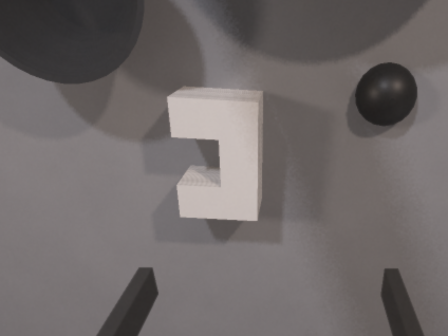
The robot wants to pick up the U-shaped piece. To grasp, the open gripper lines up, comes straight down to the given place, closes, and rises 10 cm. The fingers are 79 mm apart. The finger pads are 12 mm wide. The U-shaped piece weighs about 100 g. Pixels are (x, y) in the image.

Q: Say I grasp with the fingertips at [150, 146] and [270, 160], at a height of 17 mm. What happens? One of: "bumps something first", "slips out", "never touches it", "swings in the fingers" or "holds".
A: holds
